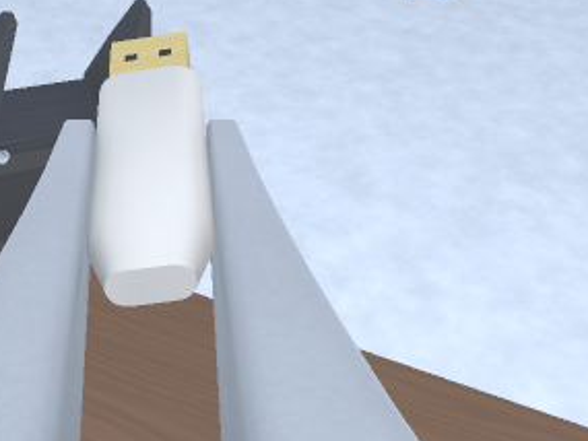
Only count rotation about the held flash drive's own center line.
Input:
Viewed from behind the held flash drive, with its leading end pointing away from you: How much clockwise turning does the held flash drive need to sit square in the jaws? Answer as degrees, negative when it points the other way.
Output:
10

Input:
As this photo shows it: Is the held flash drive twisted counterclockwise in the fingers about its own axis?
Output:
yes

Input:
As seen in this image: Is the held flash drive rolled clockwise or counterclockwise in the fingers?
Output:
counterclockwise
